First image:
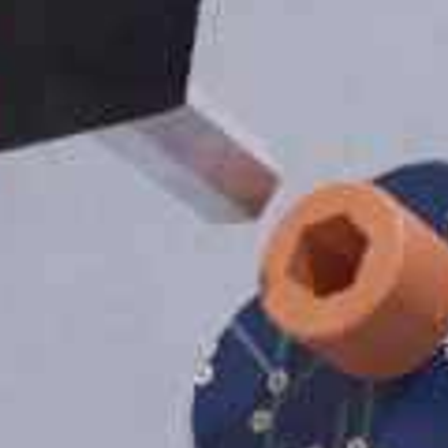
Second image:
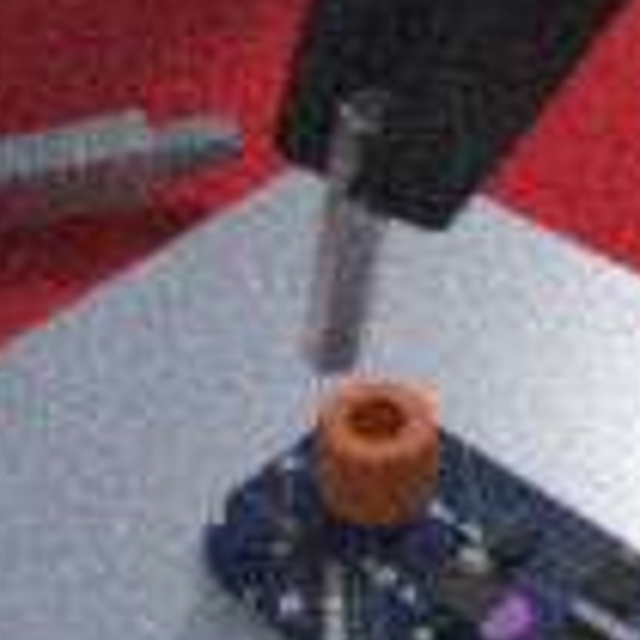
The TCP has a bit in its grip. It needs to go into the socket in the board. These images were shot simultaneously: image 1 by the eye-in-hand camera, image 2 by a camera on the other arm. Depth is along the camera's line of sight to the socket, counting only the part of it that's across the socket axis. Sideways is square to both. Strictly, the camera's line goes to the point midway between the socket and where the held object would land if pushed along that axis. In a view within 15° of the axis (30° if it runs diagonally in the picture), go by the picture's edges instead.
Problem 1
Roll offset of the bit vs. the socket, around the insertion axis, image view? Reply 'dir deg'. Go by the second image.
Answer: cw 13
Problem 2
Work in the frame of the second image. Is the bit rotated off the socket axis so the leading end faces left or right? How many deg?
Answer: 8° left
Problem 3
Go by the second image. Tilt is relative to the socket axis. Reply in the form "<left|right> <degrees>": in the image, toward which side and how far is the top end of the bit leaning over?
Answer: right 8
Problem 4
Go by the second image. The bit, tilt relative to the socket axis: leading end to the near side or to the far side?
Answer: far side
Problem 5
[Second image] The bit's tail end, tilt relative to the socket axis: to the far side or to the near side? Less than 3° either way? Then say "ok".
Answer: near side
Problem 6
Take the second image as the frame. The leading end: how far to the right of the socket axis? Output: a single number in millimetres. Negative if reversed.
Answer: -5
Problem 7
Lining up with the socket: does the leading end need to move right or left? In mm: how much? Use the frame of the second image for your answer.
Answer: 5 mm right
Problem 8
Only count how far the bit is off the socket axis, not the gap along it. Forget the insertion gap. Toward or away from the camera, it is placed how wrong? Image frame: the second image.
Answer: Too far away from the camera
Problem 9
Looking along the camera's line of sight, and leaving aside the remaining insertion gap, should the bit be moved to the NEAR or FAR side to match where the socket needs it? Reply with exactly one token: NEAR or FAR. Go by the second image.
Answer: NEAR
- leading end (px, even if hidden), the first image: [242, 186]
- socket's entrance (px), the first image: [326, 257]
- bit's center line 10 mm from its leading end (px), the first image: [181, 139]
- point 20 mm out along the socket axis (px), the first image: [179, 150]
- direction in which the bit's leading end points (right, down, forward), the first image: [0.47, 0.20, 0.86]
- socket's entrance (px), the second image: [376, 419]
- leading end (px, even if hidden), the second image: [331, 357]
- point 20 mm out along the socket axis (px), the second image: [375, 285]
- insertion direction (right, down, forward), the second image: [-0.01, 0.83, 0.56]
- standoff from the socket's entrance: 6 mm
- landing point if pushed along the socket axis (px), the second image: [331, 395]
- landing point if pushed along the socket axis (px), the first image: [282, 216]
